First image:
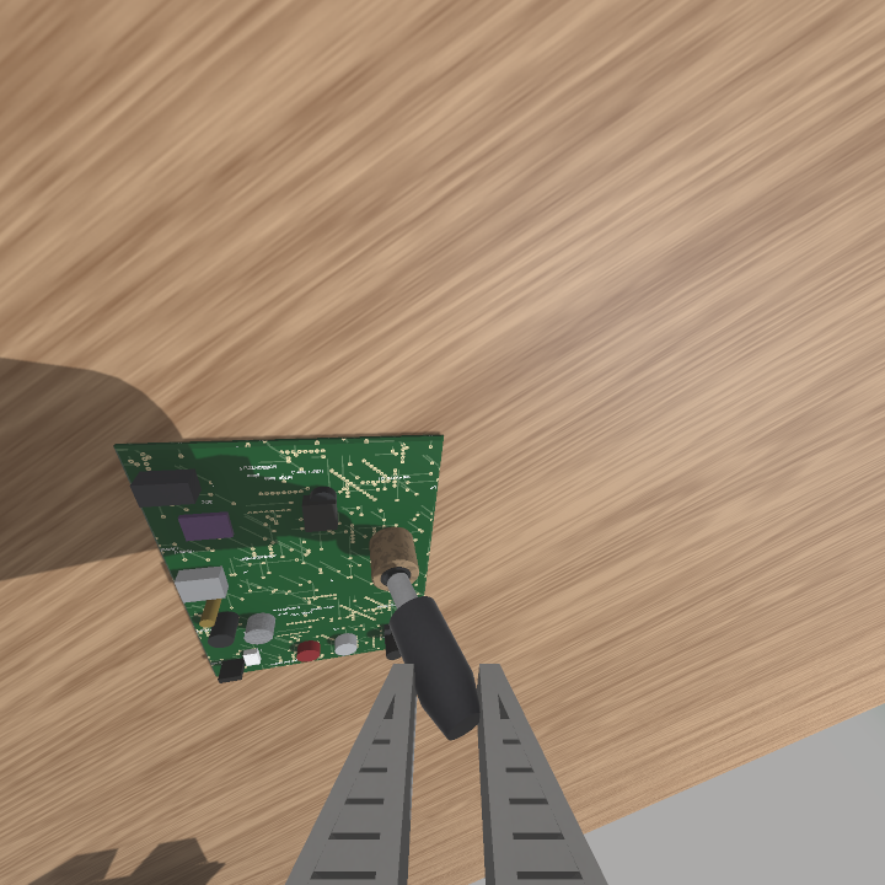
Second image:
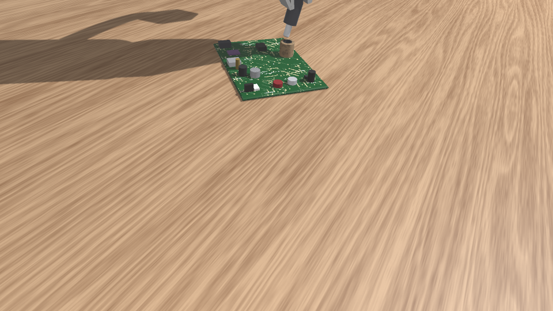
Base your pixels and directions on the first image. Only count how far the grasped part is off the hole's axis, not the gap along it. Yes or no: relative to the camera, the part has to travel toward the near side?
No
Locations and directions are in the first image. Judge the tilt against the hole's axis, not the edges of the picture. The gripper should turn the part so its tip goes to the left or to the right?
So the tip goes to the right.
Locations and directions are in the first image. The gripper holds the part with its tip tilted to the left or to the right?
The tip is tilted to the left.
